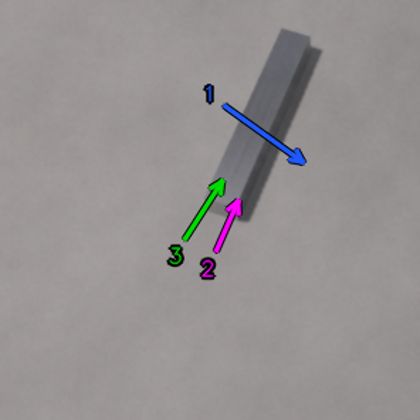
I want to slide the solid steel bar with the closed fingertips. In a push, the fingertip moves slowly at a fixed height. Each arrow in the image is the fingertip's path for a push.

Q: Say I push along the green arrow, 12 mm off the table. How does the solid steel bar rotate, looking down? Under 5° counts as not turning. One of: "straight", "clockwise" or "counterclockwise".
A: straight
